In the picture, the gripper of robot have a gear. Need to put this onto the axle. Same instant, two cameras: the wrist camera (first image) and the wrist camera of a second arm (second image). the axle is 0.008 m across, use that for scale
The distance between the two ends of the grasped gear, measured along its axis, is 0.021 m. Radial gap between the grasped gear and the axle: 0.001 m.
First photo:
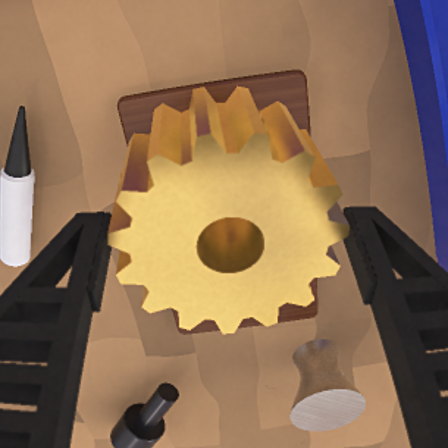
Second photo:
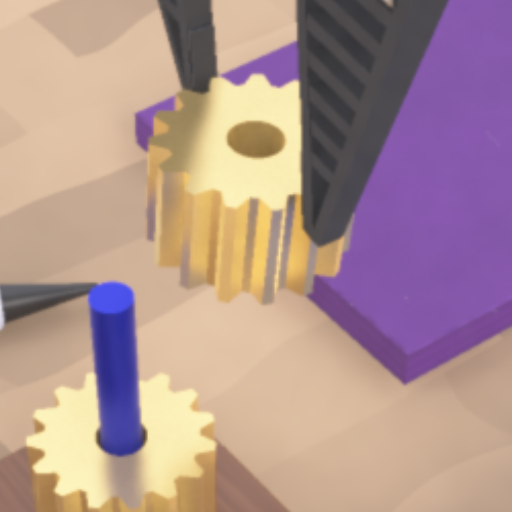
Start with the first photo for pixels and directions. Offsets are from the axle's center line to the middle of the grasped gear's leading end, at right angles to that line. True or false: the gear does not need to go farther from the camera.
False
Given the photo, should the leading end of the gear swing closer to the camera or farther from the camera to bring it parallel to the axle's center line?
closer
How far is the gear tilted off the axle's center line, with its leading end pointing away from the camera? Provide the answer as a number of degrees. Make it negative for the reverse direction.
3
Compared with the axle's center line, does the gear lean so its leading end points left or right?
left
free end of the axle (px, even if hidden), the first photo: x=226, y=287
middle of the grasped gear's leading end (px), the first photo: x=220, y=180
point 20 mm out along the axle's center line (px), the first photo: x=231, y=359
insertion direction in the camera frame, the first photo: [0.00, -0.54, 0.84]
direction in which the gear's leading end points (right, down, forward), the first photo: [-0.03, -0.50, 0.87]
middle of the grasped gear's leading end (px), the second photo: x=247, y=234
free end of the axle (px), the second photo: x=111, y=297
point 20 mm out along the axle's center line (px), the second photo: x=104, y=207
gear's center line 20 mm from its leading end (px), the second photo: x=255, y=143
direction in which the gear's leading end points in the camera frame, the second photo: [-0.01, 0.64, 0.77]
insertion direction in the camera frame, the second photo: [0.06, 0.65, 0.76]
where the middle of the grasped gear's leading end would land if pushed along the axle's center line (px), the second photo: x=247, y=239
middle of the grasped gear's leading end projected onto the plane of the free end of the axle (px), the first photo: x=220, y=177
